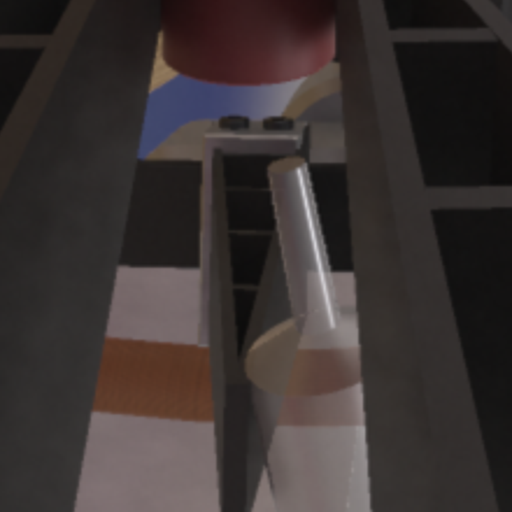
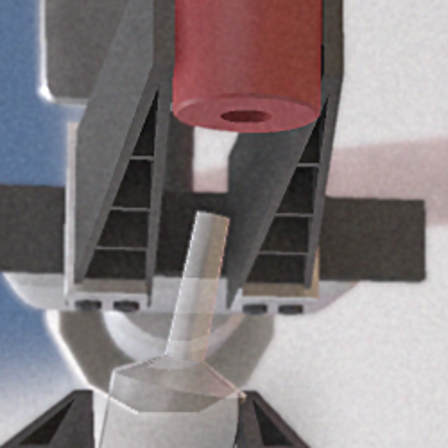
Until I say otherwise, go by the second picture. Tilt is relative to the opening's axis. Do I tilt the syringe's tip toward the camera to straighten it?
No.

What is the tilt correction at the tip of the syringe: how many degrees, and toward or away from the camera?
3° away from the camera

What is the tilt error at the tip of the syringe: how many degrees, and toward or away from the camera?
3° toward the camera

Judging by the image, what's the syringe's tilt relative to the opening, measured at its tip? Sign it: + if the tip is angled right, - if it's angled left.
11°

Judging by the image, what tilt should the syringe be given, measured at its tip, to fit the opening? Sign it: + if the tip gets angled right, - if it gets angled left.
-11°

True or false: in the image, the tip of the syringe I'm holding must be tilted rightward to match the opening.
False

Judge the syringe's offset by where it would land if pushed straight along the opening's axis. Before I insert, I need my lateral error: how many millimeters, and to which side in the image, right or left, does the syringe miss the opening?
3.8 mm, left
